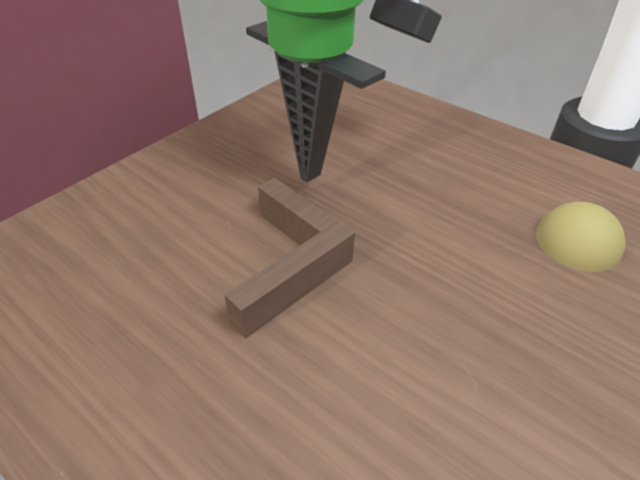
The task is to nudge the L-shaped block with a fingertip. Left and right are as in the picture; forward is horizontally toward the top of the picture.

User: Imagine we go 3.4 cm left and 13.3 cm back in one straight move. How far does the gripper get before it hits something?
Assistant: About 3.0 cm
